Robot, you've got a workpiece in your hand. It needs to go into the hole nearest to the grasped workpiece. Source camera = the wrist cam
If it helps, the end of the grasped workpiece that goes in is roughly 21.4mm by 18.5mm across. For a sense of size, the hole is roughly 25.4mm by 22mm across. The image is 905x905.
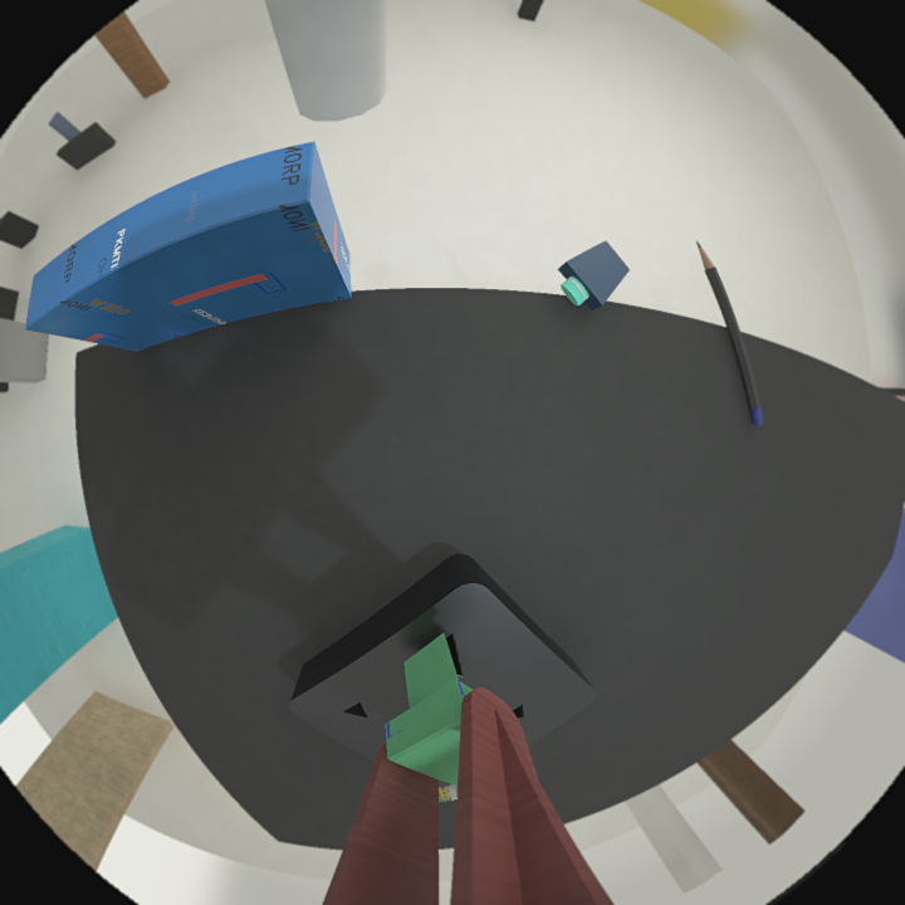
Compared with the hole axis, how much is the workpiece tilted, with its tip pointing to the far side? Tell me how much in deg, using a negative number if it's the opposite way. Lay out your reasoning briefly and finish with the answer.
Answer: Tip at (433, 654)
30 mm back along its center line: (447, 707)
If it were straight, that would be at (442, 708)
The difference has a component of 0.1 px to the near side
At about 1.81 px/mm, that's 0.1 / 1.81 = 0.1 mm
Its back end leans asin(0.1 / 30) = 0° that way
Final answer: 0
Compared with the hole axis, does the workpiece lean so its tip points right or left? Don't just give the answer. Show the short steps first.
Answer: Tip at (433, 654)
30 mm back along its center line: (447, 707)
If it were straight, that would be at (442, 708)
The difference has a component of 4.6 px right
At about 3.05 px/mm, that's 4.6 / 3.05 = 1.5 mm
Its back end leans asin(1.5 / 30) = 3° that way, so its tip points left
Final answer: left
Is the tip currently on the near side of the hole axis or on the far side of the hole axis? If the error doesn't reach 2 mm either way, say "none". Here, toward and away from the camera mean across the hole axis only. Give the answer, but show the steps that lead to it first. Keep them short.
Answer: Tip at (433, 654), hole at (440, 660)
Gap along the axis ≈ 3.6 mm
Pushed straight in, it lands at (433, 649)
Its miss has a component of 11.9 px to the near side
Scale that way ≈ 1.75 px/mm
Offset = 11.9 / 1.75 = 6.8 mm
Final answer: near side
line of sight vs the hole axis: 42 degrees
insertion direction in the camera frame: [-0.14, -0.11, 0.98]
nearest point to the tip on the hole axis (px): (441, 665)
